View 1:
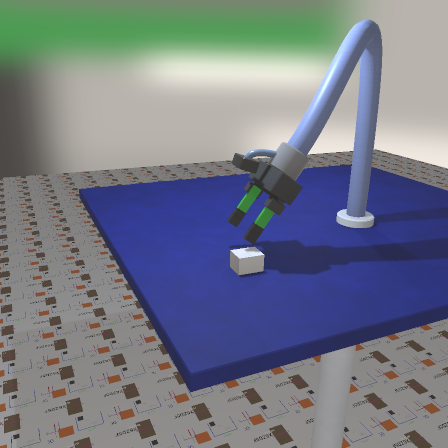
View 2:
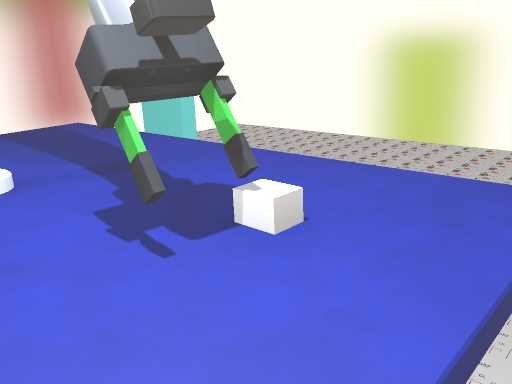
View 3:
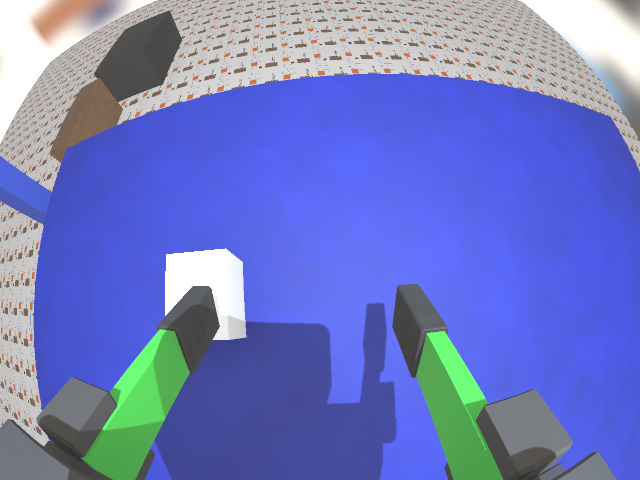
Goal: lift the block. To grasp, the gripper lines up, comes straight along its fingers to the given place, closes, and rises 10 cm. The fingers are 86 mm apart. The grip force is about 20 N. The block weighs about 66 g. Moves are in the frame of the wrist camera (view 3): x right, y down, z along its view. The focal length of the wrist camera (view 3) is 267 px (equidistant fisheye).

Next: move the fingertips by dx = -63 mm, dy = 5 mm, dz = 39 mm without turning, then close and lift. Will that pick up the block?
Yes.

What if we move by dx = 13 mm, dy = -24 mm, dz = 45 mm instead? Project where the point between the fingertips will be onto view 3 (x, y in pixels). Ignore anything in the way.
(327, 253)

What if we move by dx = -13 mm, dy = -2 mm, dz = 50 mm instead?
(287, 287)

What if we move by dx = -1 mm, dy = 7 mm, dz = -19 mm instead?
(297, 339)

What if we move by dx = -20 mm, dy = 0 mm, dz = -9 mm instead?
(257, 314)

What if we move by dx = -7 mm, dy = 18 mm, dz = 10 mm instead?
(290, 338)

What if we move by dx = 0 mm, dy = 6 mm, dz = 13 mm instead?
(304, 315)

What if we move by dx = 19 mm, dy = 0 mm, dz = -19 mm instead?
(349, 322)

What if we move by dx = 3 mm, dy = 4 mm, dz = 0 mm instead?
(310, 317)
